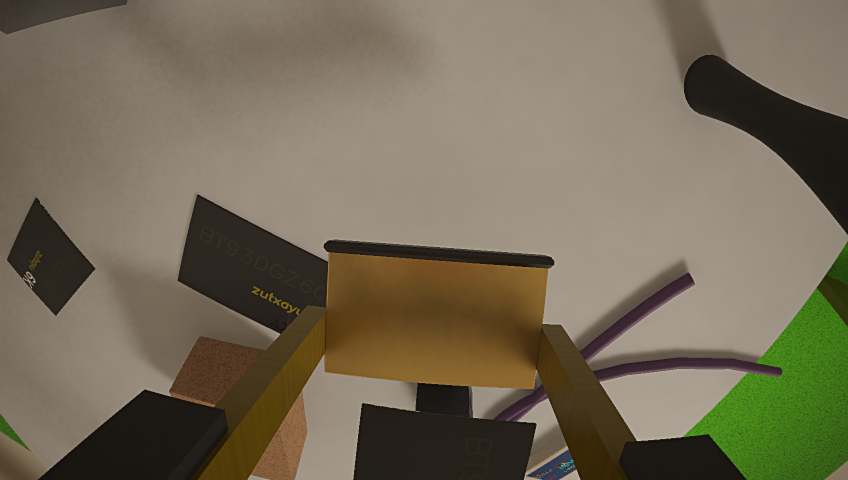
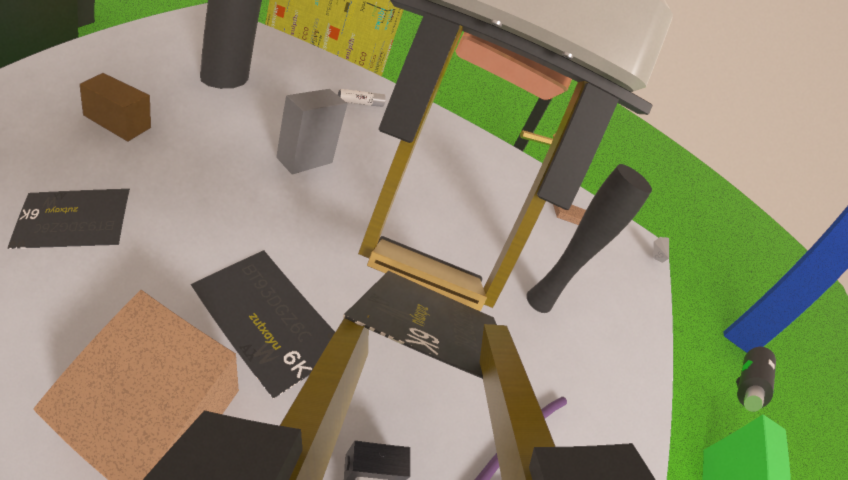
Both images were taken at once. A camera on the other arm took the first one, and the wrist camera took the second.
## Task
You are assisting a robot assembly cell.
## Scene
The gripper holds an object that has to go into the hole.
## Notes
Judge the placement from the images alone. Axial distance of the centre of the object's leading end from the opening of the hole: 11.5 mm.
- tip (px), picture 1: (450, 415)
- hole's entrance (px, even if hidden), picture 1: (429, 379)
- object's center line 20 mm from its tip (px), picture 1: (440, 472)
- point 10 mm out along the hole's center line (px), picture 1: (426, 409)
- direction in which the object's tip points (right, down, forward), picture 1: [0.14, -0.99, 0.03]
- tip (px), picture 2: (441, 294)
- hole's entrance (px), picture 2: (427, 282)
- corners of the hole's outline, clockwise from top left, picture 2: (376, 259), (478, 300), (476, 303), (375, 263)
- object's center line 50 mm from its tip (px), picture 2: (438, 322)
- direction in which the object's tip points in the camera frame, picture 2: [0.06, -0.08, 0.99]
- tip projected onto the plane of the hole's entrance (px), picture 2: (440, 288)
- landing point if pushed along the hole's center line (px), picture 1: (454, 380)

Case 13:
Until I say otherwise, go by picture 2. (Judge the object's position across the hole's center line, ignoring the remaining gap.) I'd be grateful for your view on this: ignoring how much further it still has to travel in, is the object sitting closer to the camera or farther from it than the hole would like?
farther

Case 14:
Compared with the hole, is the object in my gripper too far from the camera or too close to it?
It's too far from the camera.

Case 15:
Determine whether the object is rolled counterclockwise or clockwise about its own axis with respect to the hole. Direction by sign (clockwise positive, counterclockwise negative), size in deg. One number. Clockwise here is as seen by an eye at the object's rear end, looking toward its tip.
1

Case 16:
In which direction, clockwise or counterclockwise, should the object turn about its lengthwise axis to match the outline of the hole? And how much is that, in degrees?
counterclockwise, 1°

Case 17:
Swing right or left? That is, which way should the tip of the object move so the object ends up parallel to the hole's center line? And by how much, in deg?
left, 2°

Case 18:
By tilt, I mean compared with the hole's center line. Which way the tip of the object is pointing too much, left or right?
It points too much to the right.

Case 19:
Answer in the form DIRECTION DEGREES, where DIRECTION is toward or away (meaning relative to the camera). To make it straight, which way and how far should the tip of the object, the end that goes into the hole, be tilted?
toward 6

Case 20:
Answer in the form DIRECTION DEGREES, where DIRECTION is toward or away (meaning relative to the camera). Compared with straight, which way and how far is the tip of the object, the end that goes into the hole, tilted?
away 6

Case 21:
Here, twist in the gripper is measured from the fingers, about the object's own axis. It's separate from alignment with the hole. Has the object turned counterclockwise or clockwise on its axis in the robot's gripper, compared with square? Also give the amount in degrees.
clockwise, 20°
